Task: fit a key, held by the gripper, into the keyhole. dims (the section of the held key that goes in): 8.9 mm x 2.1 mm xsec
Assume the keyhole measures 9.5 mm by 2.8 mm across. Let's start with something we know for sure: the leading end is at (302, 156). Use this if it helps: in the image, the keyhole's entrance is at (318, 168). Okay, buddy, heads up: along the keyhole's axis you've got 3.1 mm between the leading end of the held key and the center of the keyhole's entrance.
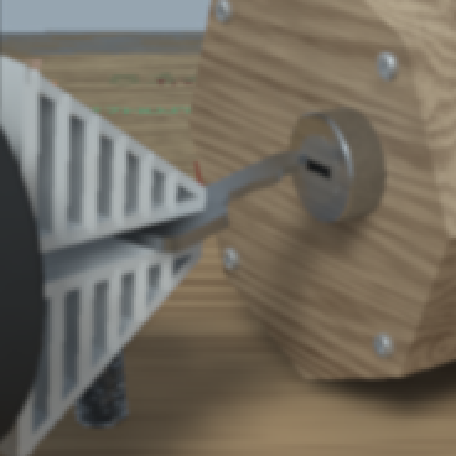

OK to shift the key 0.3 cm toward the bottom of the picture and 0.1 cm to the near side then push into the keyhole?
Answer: Not yet. Tilt the key's back end 11.0° toward the top of the picture and 14.9° to the far side, pivoting on its leading end. Then make that move, and slide it straight in.

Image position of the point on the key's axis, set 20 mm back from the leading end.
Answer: (240, 186)

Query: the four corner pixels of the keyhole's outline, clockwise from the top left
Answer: (306, 157), (331, 168), (331, 180), (306, 169)

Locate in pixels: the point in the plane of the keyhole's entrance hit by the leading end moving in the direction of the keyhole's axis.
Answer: (314, 153)

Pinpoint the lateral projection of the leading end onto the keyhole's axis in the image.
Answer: (306, 171)

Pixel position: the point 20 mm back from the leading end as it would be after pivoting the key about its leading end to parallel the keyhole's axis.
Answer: (220, 171)

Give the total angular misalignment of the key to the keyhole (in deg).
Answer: 18.4
